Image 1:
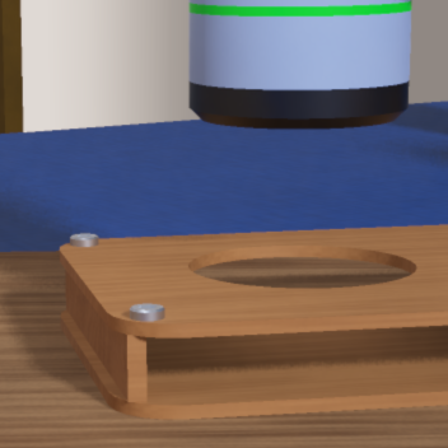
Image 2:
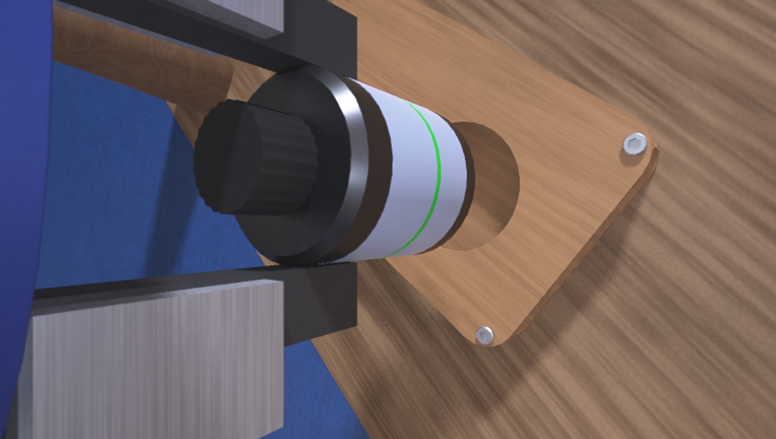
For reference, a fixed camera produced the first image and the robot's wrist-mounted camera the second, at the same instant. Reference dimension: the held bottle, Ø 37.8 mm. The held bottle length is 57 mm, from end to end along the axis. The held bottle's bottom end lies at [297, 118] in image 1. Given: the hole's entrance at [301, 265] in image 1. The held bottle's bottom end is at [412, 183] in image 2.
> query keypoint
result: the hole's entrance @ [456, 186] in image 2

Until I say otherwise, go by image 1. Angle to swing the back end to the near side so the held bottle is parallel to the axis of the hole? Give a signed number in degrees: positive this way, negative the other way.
0
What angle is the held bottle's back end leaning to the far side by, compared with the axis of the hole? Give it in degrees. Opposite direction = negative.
0
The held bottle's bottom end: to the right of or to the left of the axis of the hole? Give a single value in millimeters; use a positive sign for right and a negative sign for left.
-1
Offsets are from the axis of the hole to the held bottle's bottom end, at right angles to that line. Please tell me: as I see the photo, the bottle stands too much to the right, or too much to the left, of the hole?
Too much to the left
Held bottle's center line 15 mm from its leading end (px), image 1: [298, 31]
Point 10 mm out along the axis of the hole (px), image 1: [302, 209]
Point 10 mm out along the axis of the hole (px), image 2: [440, 184]
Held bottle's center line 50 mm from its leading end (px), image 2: [258, 161]
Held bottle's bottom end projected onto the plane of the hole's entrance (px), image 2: [458, 188]
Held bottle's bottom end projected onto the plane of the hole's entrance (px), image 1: [295, 265]
